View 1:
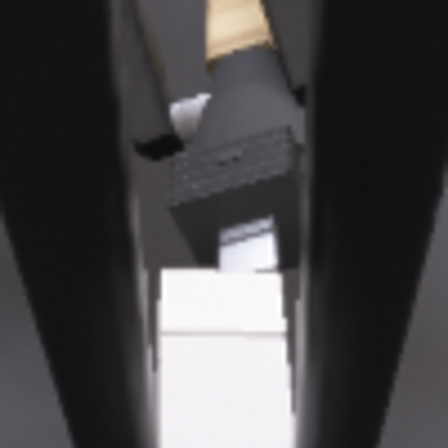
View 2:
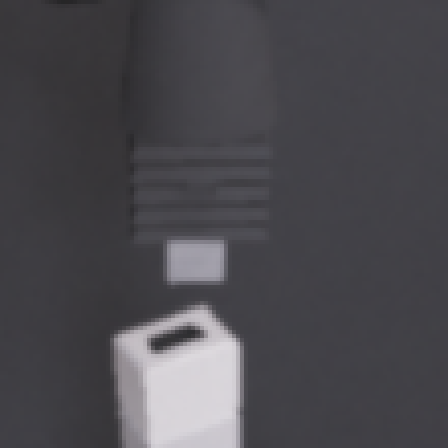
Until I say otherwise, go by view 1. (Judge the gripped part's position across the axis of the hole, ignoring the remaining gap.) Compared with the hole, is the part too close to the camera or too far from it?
Too far
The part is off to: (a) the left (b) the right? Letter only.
b
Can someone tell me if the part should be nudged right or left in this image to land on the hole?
It should be nudged left.
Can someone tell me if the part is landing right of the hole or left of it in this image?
It's landing right of it.
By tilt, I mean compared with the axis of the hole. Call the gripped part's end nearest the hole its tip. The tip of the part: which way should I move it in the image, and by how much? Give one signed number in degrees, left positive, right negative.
-2°
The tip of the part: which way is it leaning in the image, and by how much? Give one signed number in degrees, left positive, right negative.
2°
